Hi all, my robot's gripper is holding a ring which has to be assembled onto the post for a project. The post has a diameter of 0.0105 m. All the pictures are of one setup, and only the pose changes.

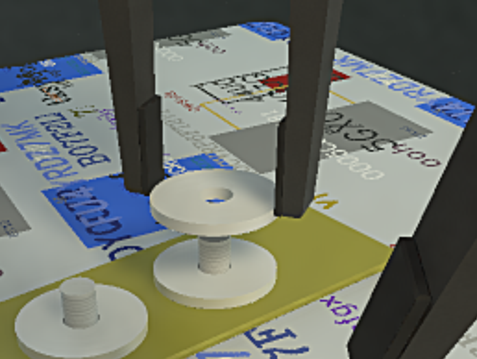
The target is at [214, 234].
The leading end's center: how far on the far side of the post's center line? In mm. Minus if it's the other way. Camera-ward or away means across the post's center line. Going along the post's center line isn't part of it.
-2.9
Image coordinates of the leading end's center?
[215, 206]
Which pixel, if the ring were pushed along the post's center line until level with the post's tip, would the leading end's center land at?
[215, 239]

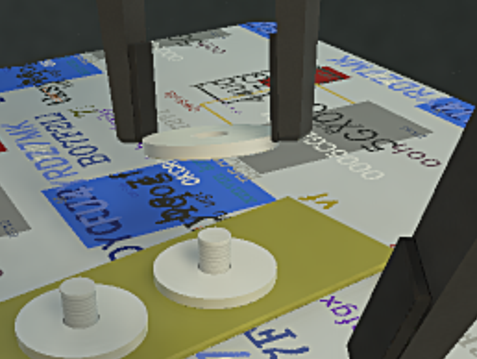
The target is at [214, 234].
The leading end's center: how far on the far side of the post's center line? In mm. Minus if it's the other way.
-1.6
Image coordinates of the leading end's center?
[210, 148]
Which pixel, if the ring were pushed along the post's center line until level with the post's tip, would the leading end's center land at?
[211, 237]

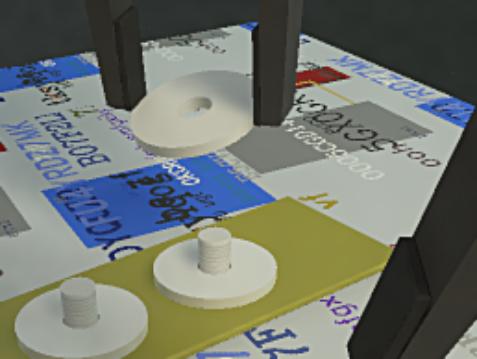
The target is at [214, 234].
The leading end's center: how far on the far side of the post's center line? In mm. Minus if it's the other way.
11.2
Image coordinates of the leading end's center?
[197, 118]
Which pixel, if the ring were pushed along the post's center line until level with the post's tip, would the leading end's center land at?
[198, 219]

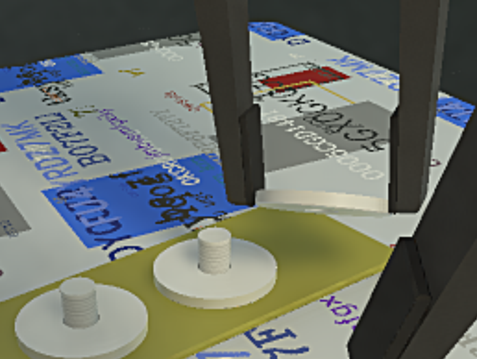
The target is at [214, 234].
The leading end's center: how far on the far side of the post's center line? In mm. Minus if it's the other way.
-5.0
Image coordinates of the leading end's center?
[322, 210]
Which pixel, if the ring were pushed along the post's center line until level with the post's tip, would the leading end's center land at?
[319, 244]

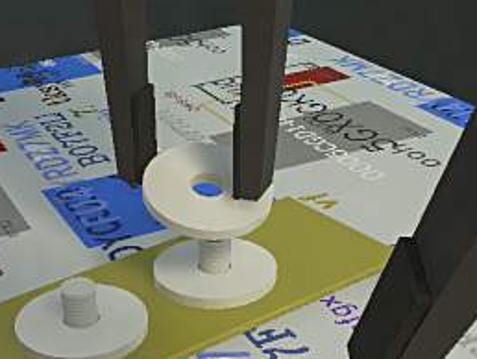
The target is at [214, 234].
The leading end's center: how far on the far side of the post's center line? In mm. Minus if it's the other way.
0.2
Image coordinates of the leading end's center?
[206, 194]
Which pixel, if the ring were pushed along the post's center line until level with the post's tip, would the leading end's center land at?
[206, 234]

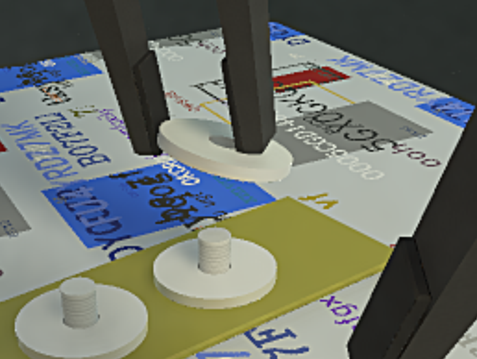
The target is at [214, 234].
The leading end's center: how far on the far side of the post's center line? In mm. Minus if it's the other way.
-2.7
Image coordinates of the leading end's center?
[223, 155]
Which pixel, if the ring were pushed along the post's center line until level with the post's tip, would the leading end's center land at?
[222, 238]

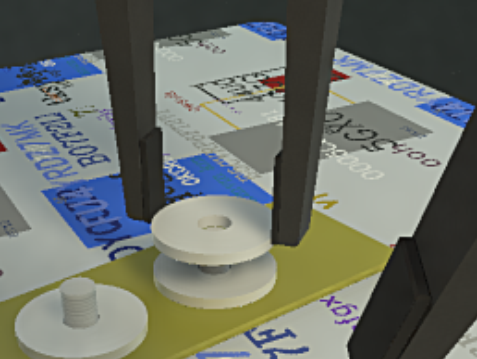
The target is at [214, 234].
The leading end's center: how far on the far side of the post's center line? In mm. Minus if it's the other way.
0.0
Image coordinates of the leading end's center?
[214, 234]
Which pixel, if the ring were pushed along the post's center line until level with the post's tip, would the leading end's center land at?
[214, 234]

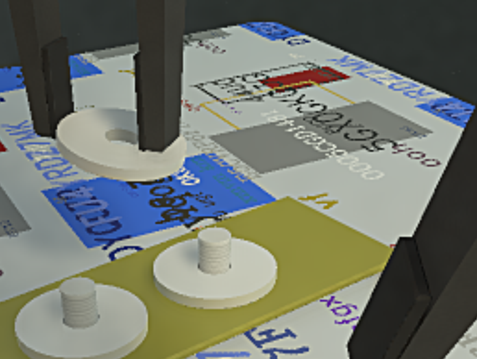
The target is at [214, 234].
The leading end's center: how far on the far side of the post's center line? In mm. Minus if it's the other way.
7.8
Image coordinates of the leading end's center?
[120, 149]
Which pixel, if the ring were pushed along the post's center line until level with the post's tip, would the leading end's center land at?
[126, 227]
